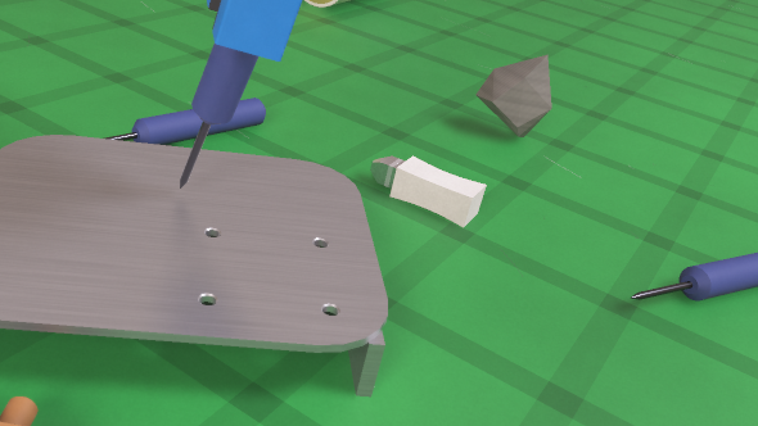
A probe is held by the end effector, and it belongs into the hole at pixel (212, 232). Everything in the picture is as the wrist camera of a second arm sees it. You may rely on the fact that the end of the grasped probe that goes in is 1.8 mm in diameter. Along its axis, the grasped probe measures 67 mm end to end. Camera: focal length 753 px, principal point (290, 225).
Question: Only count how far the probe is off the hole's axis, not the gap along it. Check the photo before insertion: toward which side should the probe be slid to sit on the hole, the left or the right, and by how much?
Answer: The right, 7.7 mm

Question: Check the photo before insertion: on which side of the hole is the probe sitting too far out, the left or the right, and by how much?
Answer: The left, 7.7 mm

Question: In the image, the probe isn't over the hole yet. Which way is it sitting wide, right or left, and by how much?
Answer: Left, 7.7 mm

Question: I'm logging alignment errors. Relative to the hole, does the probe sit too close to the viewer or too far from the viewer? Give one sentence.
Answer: It sits too far from the viewer.

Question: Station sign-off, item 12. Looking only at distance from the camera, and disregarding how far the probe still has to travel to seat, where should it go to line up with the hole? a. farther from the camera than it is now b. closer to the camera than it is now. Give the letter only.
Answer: b

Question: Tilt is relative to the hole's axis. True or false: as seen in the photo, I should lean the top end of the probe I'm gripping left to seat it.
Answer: True

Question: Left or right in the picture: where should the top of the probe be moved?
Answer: Left

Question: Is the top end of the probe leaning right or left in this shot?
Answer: Right.

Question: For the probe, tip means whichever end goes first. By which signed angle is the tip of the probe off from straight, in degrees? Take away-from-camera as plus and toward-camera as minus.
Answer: +13°

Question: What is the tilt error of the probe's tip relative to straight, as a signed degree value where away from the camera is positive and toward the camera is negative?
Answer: +13°
